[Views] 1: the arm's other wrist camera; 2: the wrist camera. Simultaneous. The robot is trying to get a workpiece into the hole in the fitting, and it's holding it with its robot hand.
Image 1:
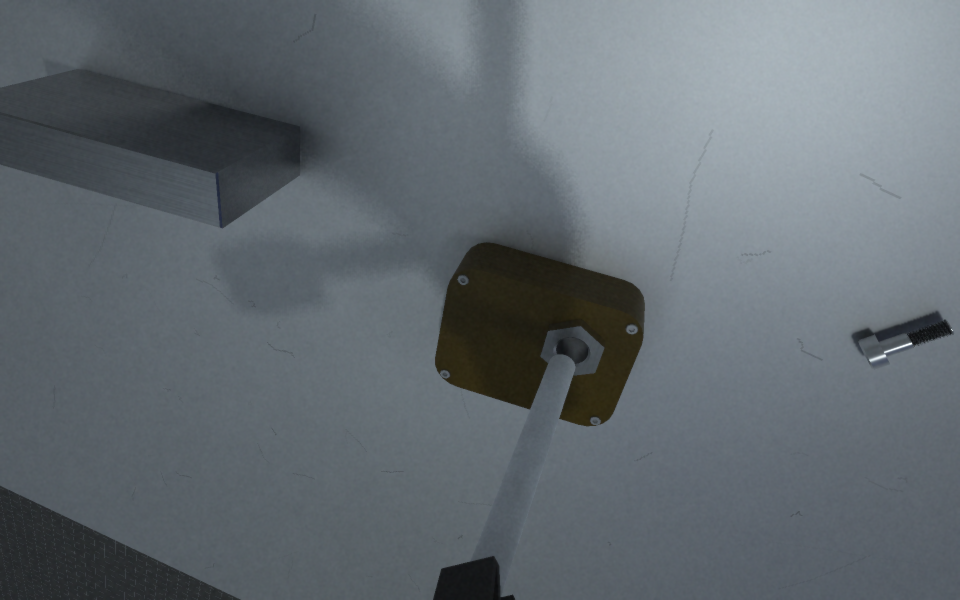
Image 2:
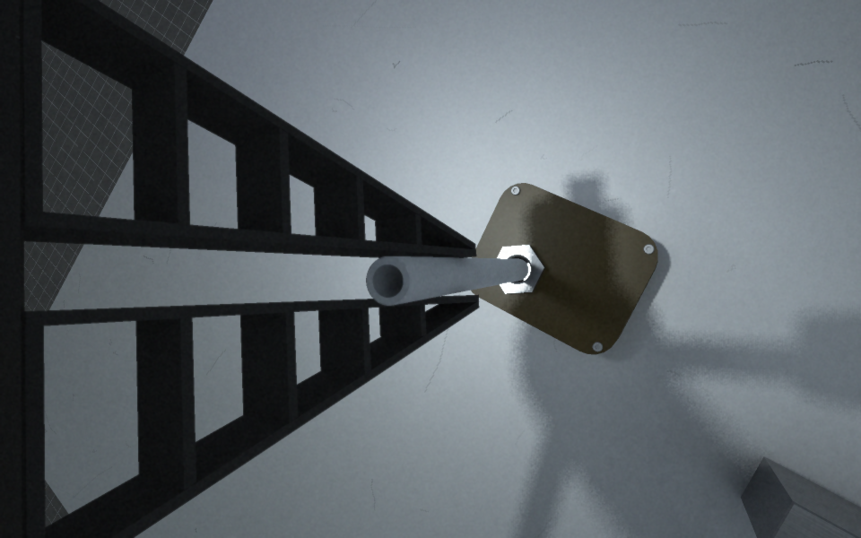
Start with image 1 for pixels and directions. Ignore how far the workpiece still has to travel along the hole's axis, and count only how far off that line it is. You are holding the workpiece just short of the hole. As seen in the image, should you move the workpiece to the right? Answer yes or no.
Yes
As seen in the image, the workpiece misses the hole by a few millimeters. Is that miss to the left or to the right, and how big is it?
To the left, 2.4 mm
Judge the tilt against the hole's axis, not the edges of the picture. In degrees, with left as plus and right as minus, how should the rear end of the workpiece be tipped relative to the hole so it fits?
-4°
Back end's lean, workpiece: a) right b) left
b
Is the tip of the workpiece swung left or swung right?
It's swung right.
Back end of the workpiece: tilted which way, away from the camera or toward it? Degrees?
Toward the camera, 2°
